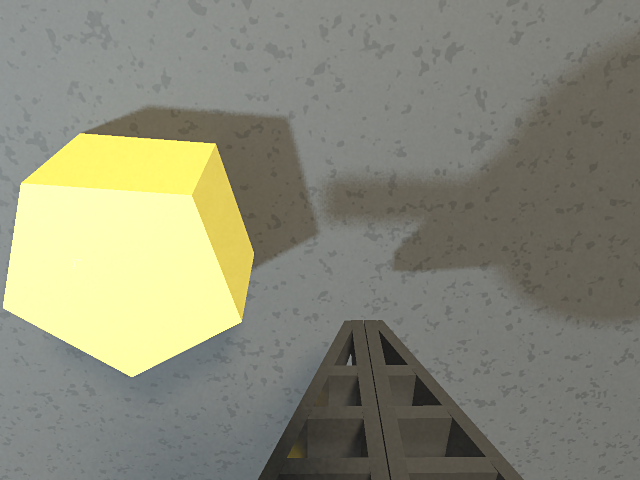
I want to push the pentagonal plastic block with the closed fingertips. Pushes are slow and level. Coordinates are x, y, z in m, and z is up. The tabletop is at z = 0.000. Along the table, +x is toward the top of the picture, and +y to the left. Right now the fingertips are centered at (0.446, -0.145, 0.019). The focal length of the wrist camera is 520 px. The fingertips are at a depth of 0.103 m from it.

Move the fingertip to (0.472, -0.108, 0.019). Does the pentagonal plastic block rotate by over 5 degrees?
Yes.

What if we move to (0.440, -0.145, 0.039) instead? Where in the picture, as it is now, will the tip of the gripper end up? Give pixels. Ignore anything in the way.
(366, 432)

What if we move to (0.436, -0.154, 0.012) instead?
(398, 345)

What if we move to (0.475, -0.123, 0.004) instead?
(246, 163)
